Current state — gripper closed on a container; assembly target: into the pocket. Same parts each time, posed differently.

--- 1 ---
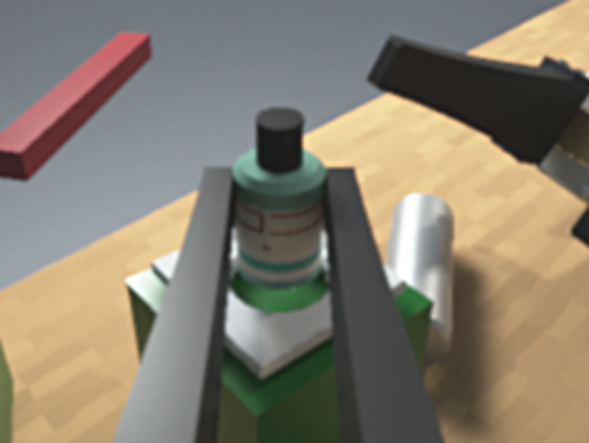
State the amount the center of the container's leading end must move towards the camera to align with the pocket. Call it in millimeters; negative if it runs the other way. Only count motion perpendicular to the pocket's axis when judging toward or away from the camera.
0.0

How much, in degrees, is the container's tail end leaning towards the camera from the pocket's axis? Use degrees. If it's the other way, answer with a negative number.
0.0

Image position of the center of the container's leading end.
[279, 267]

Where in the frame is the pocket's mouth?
[279, 275]

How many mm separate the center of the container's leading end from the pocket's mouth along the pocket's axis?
2.7 mm

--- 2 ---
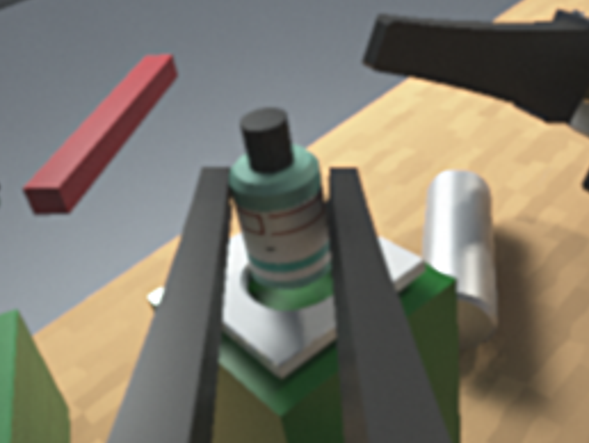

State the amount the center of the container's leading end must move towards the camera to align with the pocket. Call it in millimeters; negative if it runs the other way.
0.8

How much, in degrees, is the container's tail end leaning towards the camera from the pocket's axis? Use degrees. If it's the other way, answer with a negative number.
-0.2

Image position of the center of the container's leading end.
[292, 266]

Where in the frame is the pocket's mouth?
[293, 272]

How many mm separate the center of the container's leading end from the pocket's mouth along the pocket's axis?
1.3 mm
